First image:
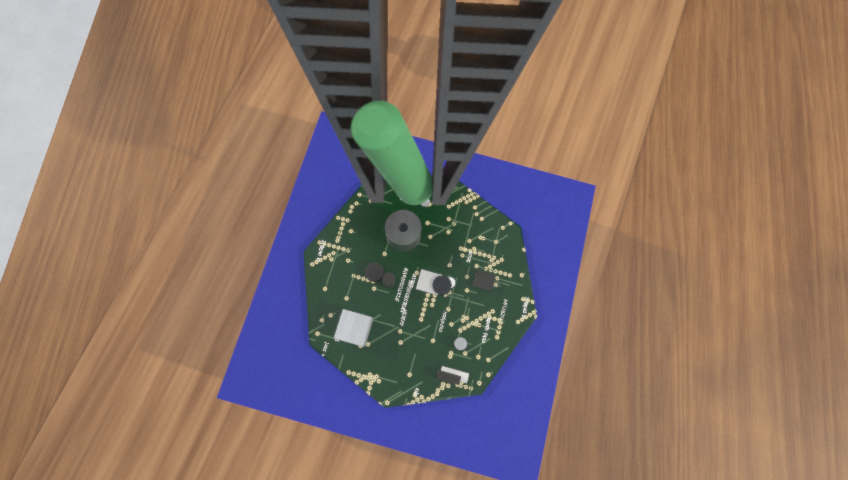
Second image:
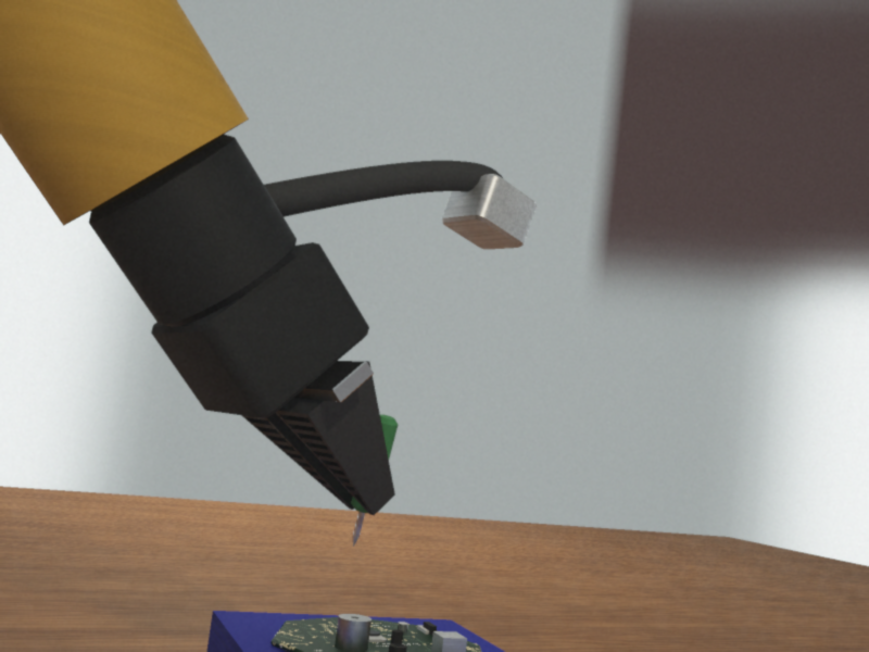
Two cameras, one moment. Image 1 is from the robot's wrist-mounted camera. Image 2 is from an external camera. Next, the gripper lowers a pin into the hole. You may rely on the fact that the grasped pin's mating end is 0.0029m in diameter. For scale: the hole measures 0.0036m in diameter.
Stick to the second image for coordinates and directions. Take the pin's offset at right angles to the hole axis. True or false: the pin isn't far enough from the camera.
False
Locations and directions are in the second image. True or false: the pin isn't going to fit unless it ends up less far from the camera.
True
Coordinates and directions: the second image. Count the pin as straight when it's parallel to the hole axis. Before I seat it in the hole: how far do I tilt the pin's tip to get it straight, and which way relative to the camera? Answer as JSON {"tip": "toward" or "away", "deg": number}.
{"tip": "toward", "deg": 11.3}
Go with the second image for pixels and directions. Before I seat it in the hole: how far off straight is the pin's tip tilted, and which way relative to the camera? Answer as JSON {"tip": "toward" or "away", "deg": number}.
{"tip": "away", "deg": 11.3}
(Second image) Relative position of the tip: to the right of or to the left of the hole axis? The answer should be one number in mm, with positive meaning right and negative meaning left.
-4.6
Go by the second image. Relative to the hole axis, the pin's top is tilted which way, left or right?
right
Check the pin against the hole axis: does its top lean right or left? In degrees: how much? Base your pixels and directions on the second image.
right, 6.9°
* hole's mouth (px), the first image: (403, 227)
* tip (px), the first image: (427, 205)
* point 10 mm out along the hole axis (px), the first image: (402, 220)
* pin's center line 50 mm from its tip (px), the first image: (383, 135)
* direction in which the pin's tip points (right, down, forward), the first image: [0.19, 0.24, 0.95]
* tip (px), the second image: (353, 546)
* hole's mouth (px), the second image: (355, 617)
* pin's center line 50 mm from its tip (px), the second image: (382, 432)
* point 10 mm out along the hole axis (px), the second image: (358, 592)
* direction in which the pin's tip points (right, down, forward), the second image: [-0.25, 0.96, 0.08]
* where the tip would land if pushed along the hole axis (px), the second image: (344, 613)
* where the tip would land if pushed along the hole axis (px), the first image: (424, 227)
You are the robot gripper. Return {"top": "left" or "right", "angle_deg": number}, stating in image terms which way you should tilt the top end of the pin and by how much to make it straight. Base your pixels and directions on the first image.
{"top": "right", "angle_deg": 13.2}
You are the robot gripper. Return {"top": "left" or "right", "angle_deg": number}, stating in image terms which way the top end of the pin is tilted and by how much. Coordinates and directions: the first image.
{"top": "left", "angle_deg": 13.2}
